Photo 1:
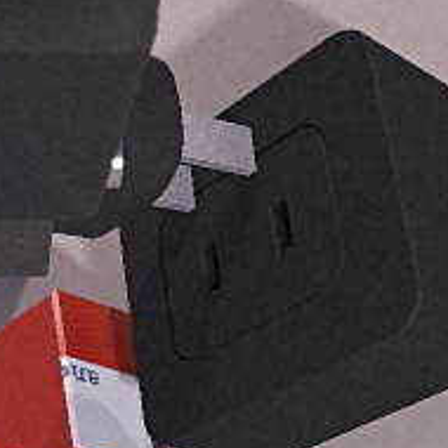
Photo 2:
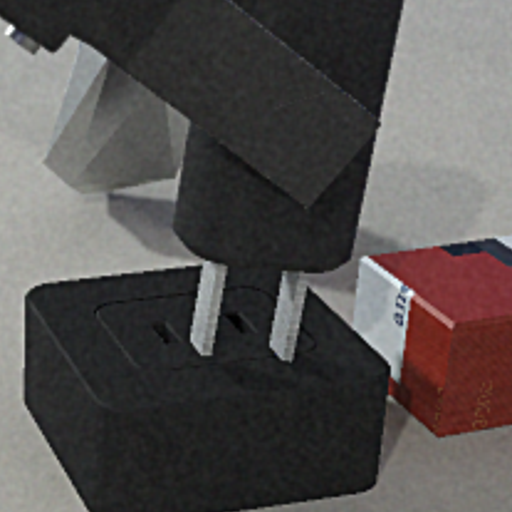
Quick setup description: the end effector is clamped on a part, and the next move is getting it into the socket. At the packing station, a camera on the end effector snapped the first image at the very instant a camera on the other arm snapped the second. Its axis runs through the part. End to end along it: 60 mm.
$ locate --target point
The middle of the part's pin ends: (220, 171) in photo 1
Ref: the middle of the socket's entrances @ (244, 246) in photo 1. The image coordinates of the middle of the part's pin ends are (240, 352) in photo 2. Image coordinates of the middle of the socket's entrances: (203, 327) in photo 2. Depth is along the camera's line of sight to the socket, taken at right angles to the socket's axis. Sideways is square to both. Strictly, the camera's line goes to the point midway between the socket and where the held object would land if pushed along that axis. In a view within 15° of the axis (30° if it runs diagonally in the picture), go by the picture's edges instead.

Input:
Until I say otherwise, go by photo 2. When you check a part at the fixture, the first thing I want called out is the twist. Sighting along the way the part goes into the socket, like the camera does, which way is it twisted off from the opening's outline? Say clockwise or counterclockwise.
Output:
clockwise
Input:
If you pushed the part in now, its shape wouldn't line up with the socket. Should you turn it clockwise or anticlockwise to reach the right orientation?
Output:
Turn it anticlockwise.
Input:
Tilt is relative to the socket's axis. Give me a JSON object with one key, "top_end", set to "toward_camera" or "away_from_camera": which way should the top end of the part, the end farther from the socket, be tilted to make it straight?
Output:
{"top_end": "toward_camera"}
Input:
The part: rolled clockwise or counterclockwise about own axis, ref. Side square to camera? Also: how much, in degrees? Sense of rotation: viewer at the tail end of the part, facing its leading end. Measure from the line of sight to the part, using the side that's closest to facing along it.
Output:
Counterclockwise, 21 deg
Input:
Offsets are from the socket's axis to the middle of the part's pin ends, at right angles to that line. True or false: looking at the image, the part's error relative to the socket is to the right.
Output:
True
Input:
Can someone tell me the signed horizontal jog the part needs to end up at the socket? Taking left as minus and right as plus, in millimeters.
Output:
-6 mm
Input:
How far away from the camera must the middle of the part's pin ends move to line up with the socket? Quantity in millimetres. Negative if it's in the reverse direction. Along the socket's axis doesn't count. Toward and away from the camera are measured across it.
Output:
10
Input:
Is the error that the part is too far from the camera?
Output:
No
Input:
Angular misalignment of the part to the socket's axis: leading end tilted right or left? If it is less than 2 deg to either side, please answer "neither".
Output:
Left
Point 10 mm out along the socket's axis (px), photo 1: (194, 225)
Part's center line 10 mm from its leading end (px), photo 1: (164, 159)
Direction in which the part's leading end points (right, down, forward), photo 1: [0.84, 0.02, 0.54]
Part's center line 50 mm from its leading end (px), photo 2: (301, 24)
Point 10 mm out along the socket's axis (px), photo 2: (207, 269)
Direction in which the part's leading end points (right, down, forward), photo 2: [-0.11, 0.94, 0.32]
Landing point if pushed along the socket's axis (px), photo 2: (239, 360)
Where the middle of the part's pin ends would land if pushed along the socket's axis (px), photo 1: (227, 174)
